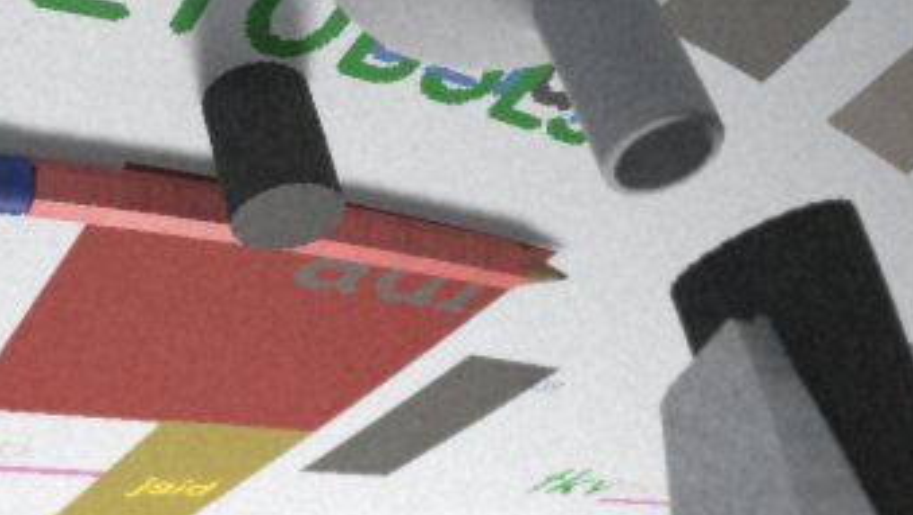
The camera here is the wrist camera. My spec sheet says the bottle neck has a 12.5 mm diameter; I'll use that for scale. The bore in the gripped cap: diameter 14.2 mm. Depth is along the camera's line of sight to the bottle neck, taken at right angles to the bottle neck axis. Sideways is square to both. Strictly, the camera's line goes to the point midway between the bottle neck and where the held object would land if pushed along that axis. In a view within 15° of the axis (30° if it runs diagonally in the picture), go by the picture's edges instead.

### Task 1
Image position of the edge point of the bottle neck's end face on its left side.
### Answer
(605, 185)
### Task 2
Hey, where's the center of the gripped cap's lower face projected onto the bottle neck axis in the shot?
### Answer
(710, 268)
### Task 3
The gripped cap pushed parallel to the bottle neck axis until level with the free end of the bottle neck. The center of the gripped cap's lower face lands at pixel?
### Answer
(715, 140)
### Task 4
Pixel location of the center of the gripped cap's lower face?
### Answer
(763, 251)
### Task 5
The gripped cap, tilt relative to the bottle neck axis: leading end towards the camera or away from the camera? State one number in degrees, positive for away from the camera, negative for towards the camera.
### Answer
-10
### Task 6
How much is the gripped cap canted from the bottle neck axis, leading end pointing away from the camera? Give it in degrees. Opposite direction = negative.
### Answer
-10
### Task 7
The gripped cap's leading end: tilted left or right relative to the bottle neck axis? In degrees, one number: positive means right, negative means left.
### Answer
-1
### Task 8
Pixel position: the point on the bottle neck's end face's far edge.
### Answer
(680, 186)
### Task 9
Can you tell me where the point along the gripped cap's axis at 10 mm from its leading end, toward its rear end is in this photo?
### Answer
(807, 370)
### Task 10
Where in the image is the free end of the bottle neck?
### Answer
(665, 156)
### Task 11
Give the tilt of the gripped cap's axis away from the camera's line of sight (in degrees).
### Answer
78 degrees
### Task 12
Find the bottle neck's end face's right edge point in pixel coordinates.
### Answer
(724, 127)
